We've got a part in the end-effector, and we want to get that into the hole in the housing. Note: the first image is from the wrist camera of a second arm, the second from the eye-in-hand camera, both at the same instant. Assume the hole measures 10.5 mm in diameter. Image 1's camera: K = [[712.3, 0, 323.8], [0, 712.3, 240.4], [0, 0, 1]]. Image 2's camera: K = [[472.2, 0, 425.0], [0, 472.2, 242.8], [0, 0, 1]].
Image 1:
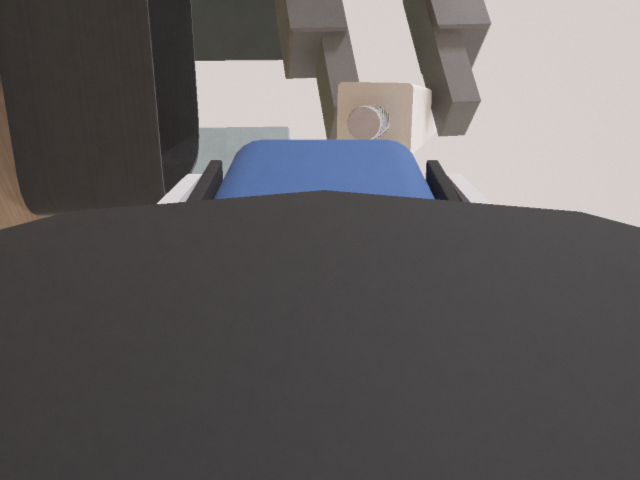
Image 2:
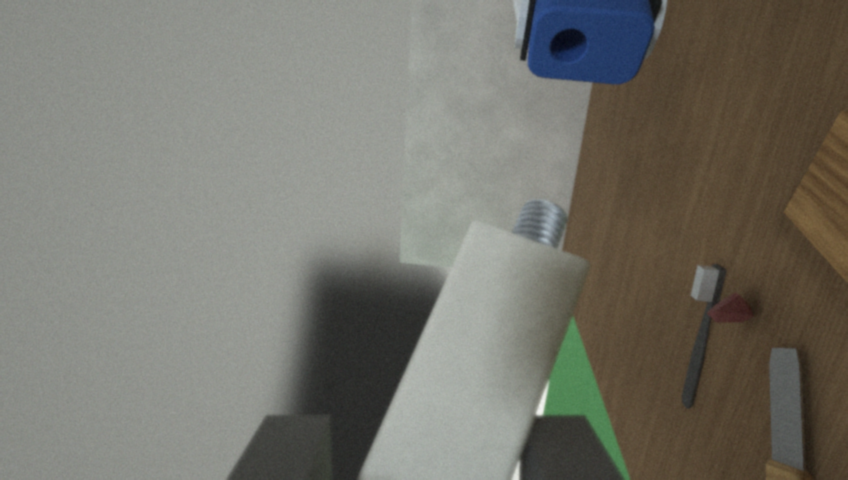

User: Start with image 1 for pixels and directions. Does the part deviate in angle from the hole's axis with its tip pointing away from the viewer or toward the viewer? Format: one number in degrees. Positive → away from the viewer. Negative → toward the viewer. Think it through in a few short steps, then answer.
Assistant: Tip at (364, 123)
50 mm back along its center line: (394, 116)
If it were straight, that would be at (356, 94)
The difference has a component of 28.3 px away from the viewer
At about 2.92 px/mm, that's 28.3 / 2.92 = 9.7 mm
Its rear end leans asin(9.7 / 50) = 11° that way, so its tip points toward the viewer
So: -11

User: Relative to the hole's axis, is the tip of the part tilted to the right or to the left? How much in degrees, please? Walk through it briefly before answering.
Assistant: Tip at (364, 123)
50 mm back along its center line: (394, 116)
If it were straight, that would be at (356, 94)
The difference has a component of 32.7 px to the right
At about 2.94 px/mm, that's 32.7 / 2.94 = 11.1 mm
Its rear end leans asin(11.1 / 50) = 13° that way, so its tip points to the left
So: Left, 13°

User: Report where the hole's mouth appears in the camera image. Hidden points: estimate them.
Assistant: (354, 198)

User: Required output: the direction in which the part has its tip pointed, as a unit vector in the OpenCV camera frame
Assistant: [-0.26, 0.20, -0.94]

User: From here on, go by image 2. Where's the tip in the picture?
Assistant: (545, 212)

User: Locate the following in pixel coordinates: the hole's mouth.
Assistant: (568, 46)

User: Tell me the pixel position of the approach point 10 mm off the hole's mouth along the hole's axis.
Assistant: (568, 65)

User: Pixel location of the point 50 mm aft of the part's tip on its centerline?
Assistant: (450, 444)

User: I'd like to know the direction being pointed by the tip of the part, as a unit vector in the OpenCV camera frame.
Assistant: [0.42, -0.79, 0.44]

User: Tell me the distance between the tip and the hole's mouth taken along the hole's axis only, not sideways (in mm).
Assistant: 68.8 mm

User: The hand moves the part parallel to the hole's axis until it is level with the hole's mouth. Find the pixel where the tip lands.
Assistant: (550, 44)

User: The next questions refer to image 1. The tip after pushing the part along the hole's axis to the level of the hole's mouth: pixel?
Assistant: (383, 196)

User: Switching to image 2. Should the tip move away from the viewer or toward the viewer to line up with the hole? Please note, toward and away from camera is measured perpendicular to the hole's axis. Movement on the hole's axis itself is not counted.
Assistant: Away

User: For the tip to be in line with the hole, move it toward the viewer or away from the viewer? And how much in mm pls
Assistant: Away, 1.3 mm

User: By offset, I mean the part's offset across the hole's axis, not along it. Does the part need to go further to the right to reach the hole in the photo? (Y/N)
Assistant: Y

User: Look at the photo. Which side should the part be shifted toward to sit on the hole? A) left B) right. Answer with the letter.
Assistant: B
